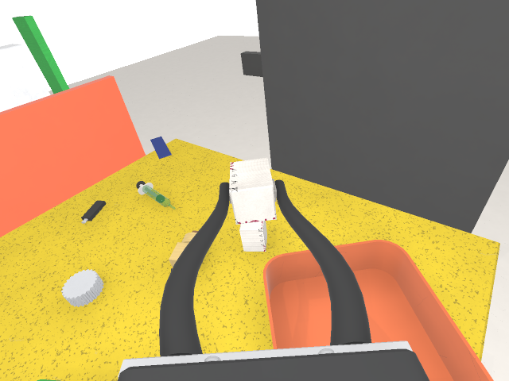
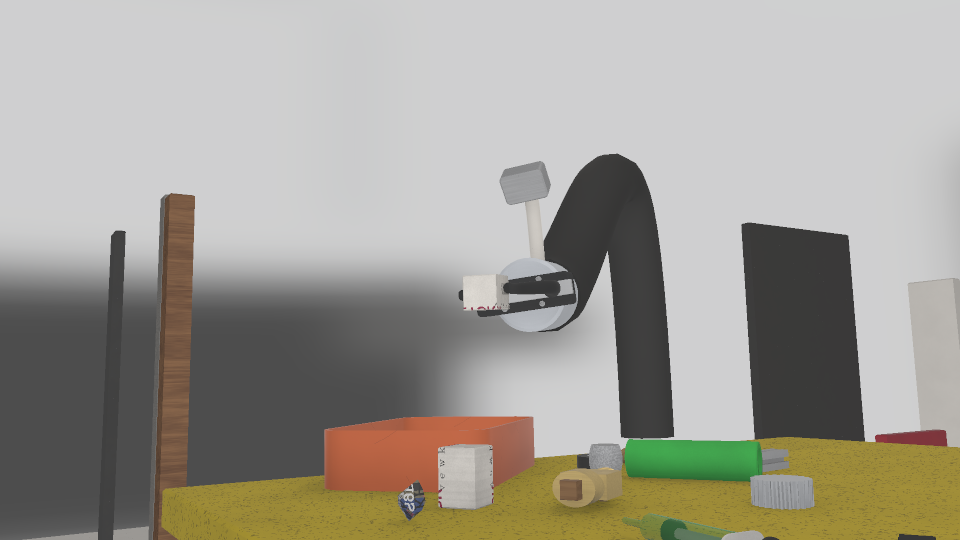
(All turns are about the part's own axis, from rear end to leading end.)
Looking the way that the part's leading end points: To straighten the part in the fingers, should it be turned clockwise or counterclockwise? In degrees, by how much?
6 deg clockwise
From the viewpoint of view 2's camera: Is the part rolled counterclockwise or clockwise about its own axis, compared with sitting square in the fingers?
clockwise
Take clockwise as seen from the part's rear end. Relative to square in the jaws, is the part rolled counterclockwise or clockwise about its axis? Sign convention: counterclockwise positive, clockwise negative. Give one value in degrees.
6
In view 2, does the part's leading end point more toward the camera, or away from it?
toward
